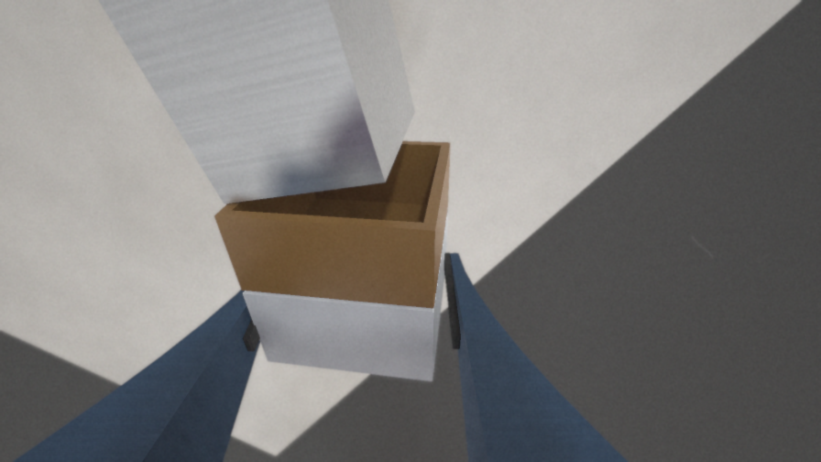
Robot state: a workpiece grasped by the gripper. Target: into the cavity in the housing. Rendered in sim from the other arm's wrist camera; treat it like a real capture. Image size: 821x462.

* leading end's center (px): [329, 153]
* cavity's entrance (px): [351, 173]
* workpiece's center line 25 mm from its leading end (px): [284, 39]
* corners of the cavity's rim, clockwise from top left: [231, 210], [304, 140], [441, 145], [423, 222]
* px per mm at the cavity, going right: 4.1
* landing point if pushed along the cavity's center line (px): [332, 174]
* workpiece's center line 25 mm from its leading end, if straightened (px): [311, 35]
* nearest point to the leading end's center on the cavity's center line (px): [349, 152]
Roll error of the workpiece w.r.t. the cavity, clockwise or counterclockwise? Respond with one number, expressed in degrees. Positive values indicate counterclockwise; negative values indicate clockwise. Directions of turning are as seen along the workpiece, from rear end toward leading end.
-1
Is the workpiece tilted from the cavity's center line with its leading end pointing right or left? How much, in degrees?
right, 12°
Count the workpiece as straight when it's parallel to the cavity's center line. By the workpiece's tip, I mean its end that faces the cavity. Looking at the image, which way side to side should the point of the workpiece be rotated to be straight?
Left
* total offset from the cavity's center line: 0.0047 m
